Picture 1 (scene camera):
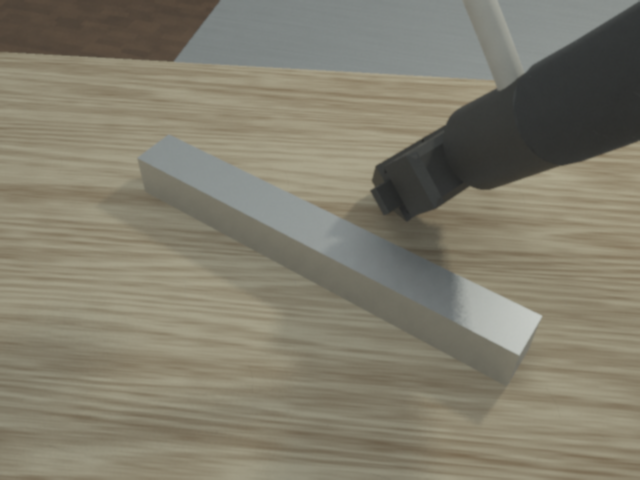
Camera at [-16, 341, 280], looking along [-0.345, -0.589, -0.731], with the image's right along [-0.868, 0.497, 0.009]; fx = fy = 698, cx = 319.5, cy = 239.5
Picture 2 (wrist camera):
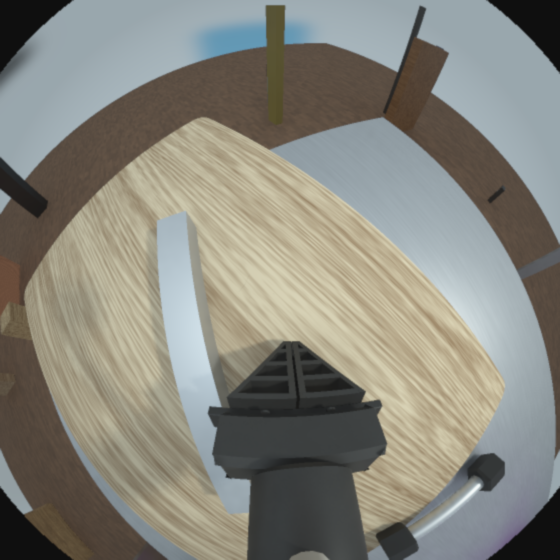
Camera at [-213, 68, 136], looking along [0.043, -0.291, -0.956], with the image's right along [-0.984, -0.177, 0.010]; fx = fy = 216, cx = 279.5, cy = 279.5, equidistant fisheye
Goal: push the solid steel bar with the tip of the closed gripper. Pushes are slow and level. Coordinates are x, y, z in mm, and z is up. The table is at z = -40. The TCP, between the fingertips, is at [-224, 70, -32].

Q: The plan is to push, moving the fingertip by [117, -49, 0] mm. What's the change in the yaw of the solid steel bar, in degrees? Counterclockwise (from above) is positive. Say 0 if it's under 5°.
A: 17
